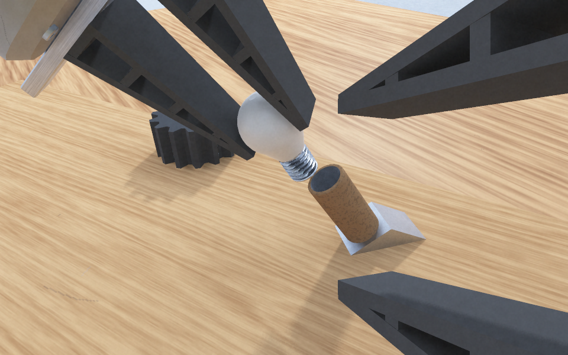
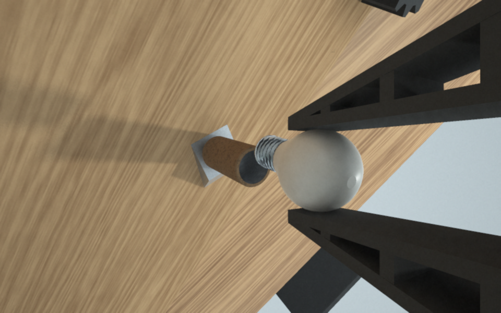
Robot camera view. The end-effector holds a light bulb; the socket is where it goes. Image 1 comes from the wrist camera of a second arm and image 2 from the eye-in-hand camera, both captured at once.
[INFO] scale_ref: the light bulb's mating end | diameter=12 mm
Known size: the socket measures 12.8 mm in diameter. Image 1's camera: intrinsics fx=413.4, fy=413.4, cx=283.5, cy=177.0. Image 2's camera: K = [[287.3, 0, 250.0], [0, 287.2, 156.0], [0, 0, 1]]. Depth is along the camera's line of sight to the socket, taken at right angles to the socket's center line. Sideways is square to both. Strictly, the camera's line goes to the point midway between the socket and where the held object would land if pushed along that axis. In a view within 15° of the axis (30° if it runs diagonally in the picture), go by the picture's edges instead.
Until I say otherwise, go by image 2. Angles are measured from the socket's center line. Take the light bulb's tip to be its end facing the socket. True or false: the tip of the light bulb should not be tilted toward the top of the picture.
True
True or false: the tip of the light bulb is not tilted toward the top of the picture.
False
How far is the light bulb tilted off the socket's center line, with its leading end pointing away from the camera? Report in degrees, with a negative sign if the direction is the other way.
-1
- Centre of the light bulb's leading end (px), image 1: [304, 171]
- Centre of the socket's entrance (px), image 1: [325, 178]
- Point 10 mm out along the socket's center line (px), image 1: [312, 161]
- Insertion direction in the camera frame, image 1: [0.53, 0.64, 0.56]
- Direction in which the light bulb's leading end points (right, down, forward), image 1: [0.49, 0.65, 0.58]
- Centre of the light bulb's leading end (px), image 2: [267, 150]
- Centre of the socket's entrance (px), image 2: [254, 167]
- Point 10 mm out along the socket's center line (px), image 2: [269, 173]
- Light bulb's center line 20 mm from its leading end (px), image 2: [304, 164]
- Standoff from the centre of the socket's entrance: 4.5 mm
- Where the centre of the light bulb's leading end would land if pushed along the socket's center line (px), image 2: [260, 148]
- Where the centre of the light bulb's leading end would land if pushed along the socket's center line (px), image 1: [310, 178]
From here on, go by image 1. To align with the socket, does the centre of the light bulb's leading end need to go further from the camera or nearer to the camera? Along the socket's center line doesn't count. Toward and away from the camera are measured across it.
Nearer
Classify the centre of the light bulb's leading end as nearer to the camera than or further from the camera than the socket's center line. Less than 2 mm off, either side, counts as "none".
Further
